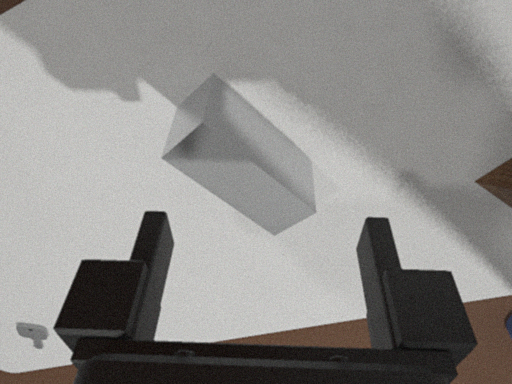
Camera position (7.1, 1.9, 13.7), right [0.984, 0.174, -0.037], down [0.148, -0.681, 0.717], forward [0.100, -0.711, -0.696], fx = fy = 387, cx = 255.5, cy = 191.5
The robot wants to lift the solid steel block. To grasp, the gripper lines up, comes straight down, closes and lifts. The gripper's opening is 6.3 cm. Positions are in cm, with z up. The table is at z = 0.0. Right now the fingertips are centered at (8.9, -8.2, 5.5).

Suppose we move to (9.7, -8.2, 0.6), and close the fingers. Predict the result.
A finger hits the solid steel block on the way in.
